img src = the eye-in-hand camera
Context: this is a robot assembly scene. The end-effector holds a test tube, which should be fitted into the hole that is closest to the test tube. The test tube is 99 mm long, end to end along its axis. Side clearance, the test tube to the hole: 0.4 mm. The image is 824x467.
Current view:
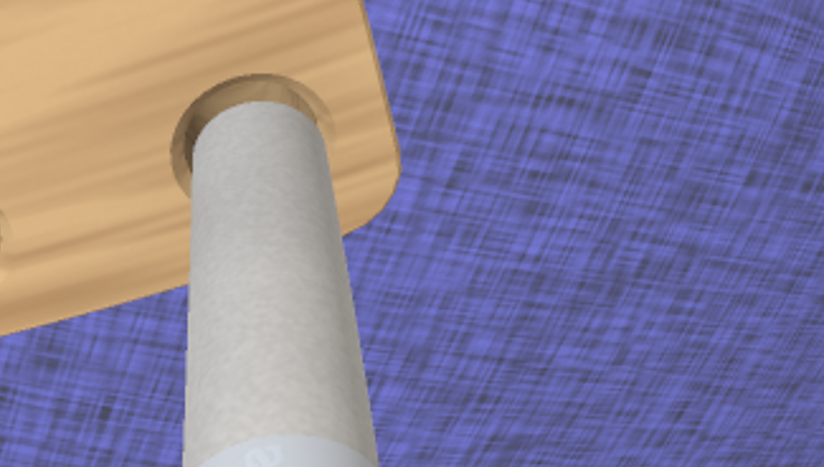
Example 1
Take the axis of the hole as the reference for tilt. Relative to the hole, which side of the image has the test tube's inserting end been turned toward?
Right
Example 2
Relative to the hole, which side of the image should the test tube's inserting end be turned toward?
Left
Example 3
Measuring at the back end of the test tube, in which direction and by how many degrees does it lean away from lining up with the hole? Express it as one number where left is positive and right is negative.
+7.0°
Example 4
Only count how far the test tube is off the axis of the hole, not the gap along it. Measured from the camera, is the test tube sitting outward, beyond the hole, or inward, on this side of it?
Inward
